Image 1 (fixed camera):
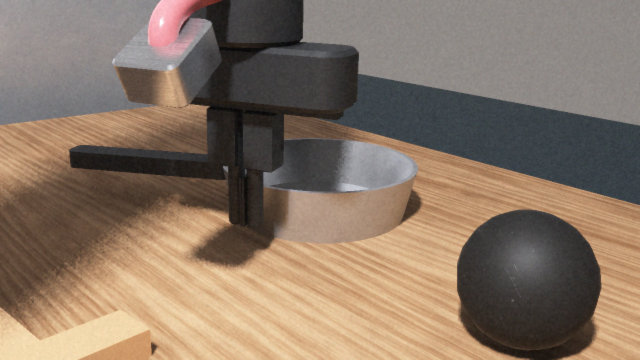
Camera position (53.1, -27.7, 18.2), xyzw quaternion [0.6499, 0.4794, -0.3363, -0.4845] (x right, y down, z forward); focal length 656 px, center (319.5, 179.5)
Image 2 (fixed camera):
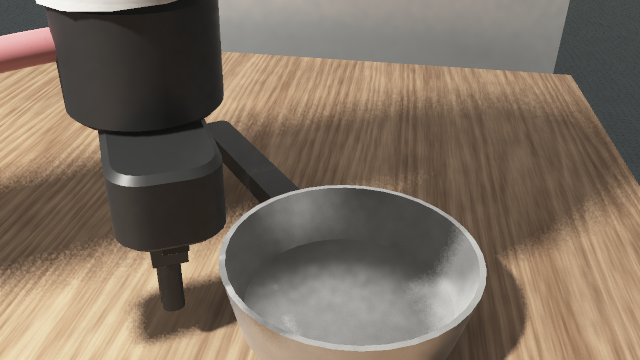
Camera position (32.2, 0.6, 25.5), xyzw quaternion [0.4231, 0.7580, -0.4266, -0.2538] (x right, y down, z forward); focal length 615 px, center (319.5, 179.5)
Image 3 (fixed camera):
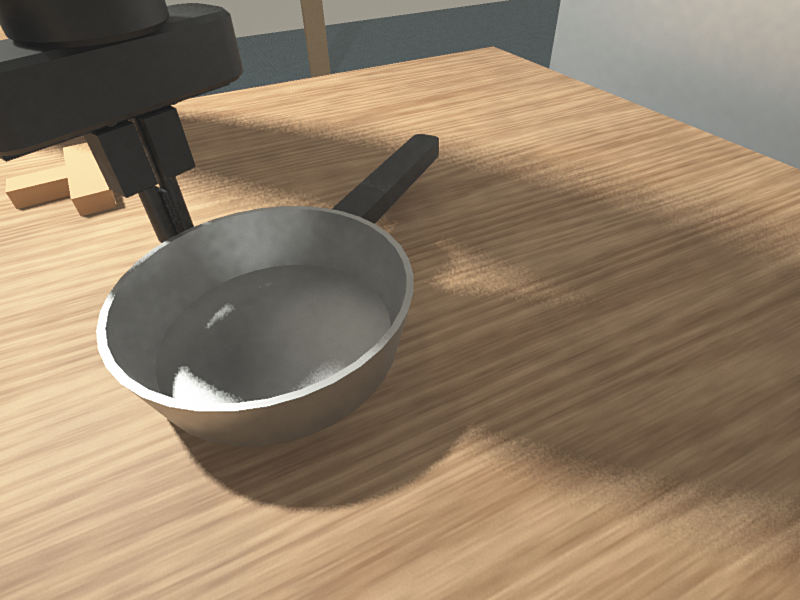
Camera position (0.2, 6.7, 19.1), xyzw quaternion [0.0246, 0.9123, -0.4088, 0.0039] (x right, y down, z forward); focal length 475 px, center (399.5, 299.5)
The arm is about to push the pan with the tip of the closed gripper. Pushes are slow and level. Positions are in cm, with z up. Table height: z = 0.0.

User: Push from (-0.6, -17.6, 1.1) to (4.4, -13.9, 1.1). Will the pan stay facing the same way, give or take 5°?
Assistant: Yes.
